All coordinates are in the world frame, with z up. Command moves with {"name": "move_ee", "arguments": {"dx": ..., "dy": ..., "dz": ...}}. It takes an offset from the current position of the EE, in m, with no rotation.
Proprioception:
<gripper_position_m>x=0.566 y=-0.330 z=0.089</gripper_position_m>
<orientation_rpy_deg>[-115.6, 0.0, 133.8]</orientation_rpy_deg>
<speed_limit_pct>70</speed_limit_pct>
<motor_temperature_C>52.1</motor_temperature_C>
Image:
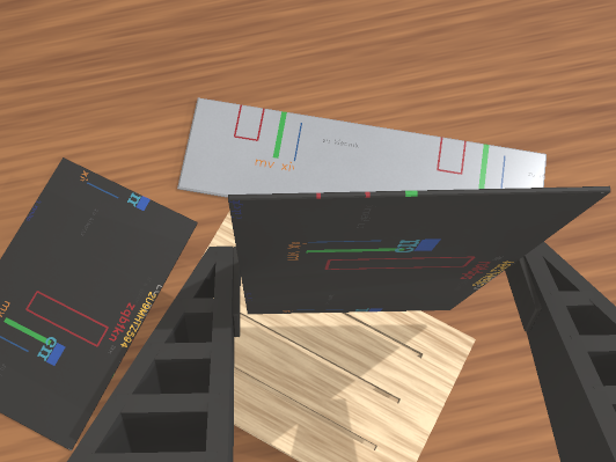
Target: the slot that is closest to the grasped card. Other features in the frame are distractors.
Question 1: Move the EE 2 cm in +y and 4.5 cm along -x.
{"name": "move_ee", "arguments": {"dx": -0.045, "dy": 0.020, "dz": 0.000}}
